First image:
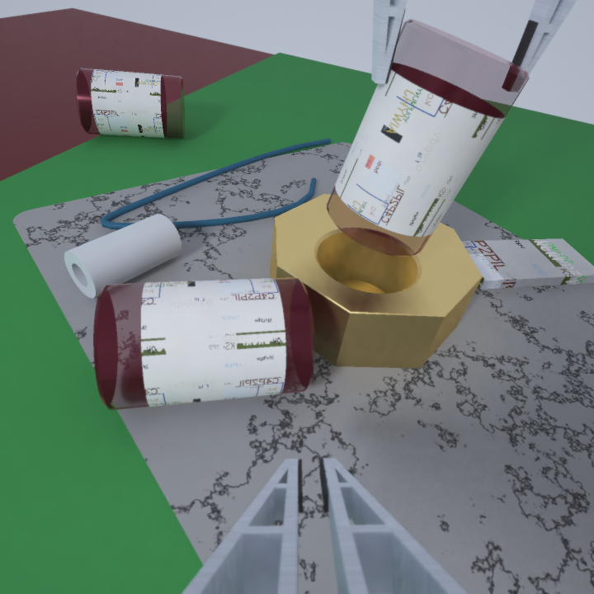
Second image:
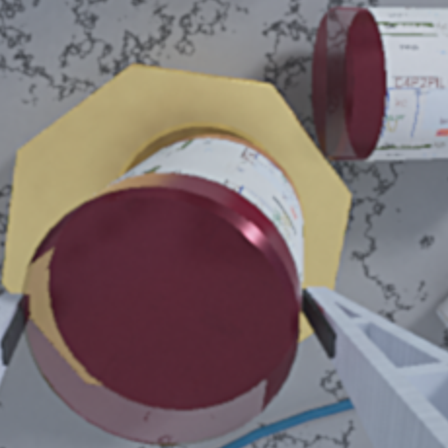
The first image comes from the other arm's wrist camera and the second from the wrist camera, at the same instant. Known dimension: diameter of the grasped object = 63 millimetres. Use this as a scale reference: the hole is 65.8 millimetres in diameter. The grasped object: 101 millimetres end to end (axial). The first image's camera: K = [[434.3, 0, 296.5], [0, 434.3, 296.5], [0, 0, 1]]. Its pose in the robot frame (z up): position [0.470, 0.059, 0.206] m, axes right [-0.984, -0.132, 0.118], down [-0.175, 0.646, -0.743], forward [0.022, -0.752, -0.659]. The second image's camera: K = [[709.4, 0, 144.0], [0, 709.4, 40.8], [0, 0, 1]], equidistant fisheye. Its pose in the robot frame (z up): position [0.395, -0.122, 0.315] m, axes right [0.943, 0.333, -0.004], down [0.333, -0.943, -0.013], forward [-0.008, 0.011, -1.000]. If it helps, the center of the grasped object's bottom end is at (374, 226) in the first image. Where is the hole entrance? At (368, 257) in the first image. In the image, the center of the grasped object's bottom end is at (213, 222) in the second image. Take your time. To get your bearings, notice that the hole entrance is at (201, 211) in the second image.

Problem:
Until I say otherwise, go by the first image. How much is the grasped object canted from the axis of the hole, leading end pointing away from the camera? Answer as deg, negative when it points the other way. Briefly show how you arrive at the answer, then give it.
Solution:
If it were straight, the grasped object would be seen about 60° from end-on
It's seen about 66° from end-on
Its rear end leans 66 - 60 = 6° further from the camera, so its leading end points nearer to the camera
Answer: -6
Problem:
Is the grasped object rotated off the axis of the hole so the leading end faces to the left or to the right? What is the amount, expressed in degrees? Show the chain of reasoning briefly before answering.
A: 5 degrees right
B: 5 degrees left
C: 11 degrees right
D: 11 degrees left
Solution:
Leading end at (374, 226)
50 mm back along its center line: (415, 147)
If it were straight, that would be at (396, 144)
The difference has a component of 18.6 px to the right
At about 1.92 px/mm, that's 18.6 / 1.92 = 9.7 mm
Its rear end leans asin(9.7 / 50) = 11° that way, so its leading end points to the left
Answer: D
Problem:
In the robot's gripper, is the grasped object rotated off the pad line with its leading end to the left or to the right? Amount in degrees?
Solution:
13 degrees left
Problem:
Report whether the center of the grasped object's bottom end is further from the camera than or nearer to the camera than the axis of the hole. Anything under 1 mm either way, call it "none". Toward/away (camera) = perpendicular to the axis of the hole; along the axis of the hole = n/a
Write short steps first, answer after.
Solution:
The first image: leading end at (374, 226), hole at (368, 257)
The second image: leading end at (213, 222), hole at (201, 211)
Let g be the gap along the axis, d the offset away from the first image's camera, and s the offset to the right in the first image
s ≈ -1.4 mm
In the first image it looks 19.1 mm out along the axis: 0.83 g + 0.56 d = 19.1
In the second image it looks 2.9 mm across the axis (right is positive): -0.72 d - 0.69 s = 2.9
Solving: g = 24.8 mm, d = -2.7 mm
Answer: Nearer
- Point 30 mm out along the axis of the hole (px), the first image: (379, 217)
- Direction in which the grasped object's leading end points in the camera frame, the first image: [-0.33, 0.73, 0.60]
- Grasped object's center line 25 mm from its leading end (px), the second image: (203, 240)
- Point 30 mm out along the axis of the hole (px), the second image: (207, 230)
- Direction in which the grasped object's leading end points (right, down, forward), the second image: [0.22, 0.02, 0.98]
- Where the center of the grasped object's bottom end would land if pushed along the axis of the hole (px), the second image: (207, 206)
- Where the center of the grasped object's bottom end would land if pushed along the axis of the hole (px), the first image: (365, 259)
